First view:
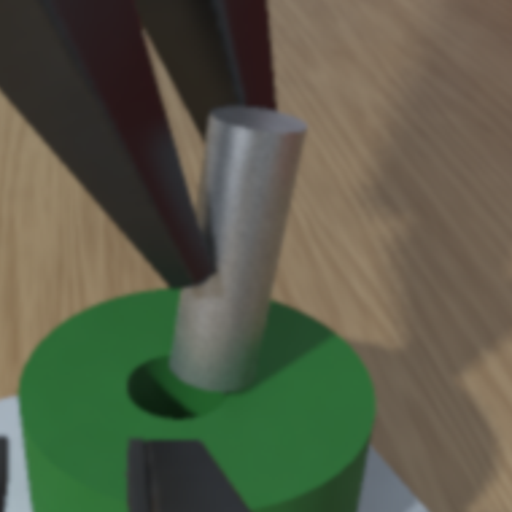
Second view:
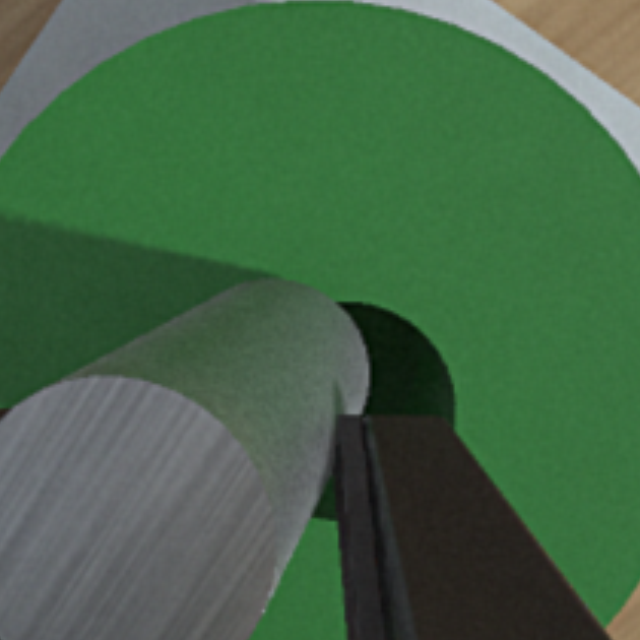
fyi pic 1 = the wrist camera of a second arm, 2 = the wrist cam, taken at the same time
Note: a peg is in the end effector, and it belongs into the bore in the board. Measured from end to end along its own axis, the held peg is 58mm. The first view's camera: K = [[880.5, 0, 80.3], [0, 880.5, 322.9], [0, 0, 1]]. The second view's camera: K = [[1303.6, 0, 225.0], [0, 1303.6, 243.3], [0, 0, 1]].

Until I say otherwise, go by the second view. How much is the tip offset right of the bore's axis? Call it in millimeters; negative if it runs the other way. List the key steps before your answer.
Tip at (273,372), bore at (343,412)
Gap along the axis ≈ 2.1 mm
Pushed straight in, it lands at (273,368)
Its miss has a component of 71.0 px left
Scale that way ≈ 9.7 px/mm
Offset = 71.0 / 9.7 = 7.3 mm
Final answer: -7.3

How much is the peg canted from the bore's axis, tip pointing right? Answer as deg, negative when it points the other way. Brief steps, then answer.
Tip at (273,372)
50 mm back along its center line: (146,505)
If it were straight, that would be at (300,536)
The difference has a component of 154.3 px left
At about 15.73 px/mm, that's 154.3 / 15.73 = 9.8 mm
Its tail end leans asin(9.8 / 50) = 11° that way, so its tip points right
Final answer: +11

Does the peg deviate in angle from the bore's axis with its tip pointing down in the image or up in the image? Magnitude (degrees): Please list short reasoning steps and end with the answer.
Tip at (273,372)
50 mm back along its center line: (146,505)
If it were straight, that would be at (300,536)
The difference has a component of 26.4 px up in the image
At about 15.28 px/mm, that's 26.4 / 15.28 = 1.7 mm
Its tail end leans asin(1.7 / 50) = 2° that way, so its tip points down in the image
Final answer: Down, 2°

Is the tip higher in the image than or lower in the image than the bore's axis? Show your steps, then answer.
Tip at (273,372), bore at (343,412)
Gap along the axis ≈ 2.1 mm
Pushed straight in, it lands at (273,368)
Its miss has a component of 43.6 px up in the image
Scale that way ≈ 9.52 px/mm
Offset = 43.6 / 9.52 = 4.6 mm
Final answer: Higher
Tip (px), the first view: (211,369)
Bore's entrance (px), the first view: (177,385)
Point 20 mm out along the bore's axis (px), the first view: (178,313)
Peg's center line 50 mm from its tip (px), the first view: (251,156)
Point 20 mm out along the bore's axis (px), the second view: (363,466)
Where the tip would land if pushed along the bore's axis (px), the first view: (211,376)

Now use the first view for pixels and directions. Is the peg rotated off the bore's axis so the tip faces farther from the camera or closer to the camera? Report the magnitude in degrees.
Closer, 9°
